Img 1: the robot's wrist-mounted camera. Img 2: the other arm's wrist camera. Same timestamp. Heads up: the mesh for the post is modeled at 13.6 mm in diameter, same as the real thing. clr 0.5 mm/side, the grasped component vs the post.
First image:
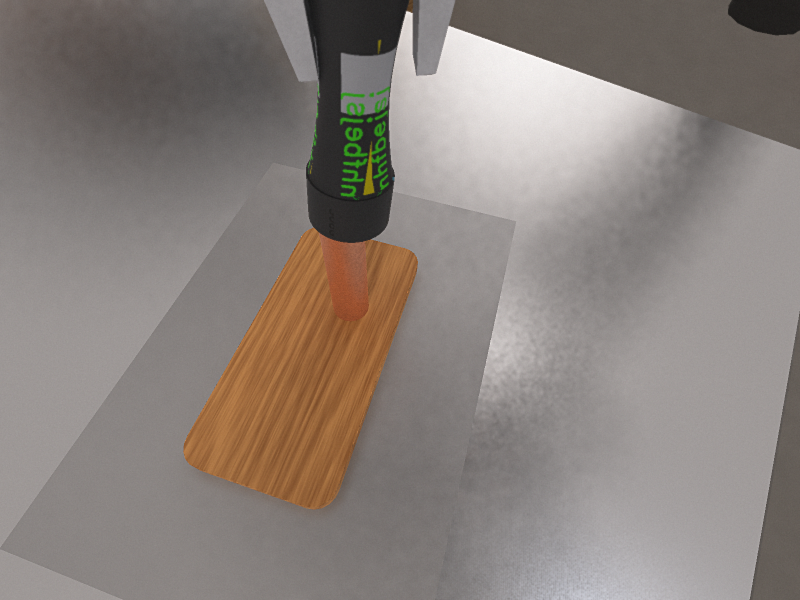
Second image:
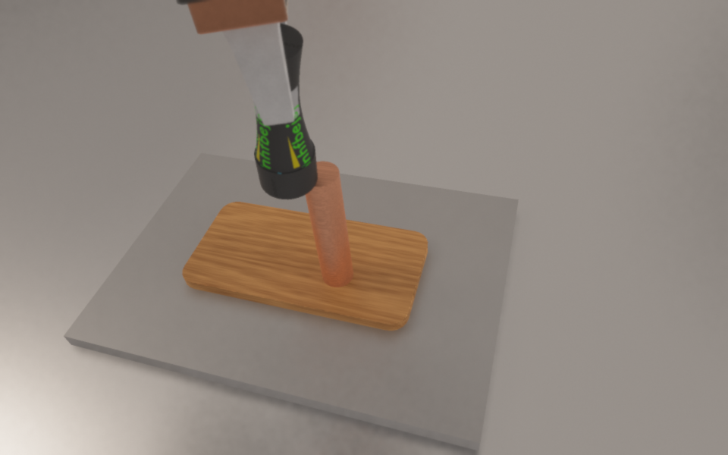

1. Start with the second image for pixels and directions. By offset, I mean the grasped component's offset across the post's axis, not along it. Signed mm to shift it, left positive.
-11 mm
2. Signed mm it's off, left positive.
11 mm
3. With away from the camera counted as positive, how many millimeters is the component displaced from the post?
-2 mm
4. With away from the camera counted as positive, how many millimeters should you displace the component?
2 mm
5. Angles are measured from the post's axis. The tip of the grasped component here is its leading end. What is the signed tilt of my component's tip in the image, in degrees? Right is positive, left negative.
-3.1°
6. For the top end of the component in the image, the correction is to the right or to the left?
left
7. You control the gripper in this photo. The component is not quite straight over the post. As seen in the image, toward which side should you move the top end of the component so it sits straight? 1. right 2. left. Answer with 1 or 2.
2
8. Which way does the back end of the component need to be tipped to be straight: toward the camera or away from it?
The back end needs to be tipped away from the camera.
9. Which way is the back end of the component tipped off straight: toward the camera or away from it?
The back end is tipped toward the camera.
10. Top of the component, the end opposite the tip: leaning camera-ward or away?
Camera-ward
